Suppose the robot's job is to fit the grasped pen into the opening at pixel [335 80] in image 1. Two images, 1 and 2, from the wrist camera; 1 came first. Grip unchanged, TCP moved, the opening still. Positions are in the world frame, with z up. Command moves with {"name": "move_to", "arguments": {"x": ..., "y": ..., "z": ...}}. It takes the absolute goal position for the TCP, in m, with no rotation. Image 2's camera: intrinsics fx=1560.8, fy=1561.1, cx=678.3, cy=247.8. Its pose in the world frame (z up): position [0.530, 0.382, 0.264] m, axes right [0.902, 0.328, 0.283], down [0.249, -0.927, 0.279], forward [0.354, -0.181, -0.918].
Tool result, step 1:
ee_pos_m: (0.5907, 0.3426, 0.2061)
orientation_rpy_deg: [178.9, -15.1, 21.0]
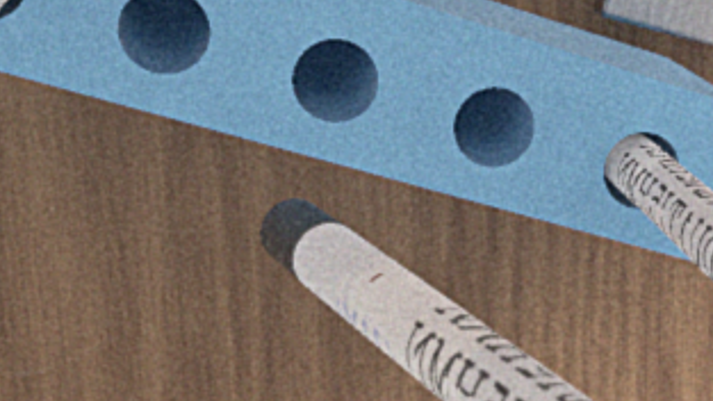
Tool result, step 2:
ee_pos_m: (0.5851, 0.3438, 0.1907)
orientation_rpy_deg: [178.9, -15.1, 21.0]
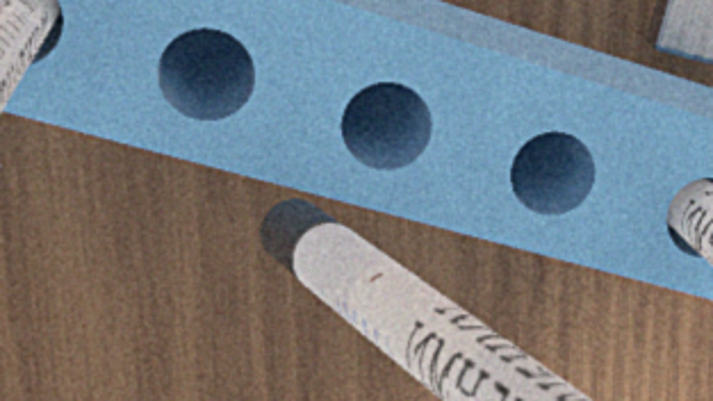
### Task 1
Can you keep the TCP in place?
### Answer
{"name": "move_to", "arguments": {"x": 0.5851, "y": 0.3438, "z": 0.1907}}
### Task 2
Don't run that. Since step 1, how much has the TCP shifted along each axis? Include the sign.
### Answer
(-0.0056, 0.0012, -0.0154)
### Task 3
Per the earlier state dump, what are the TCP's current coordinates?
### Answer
(0.5851, 0.3438, 0.1907)
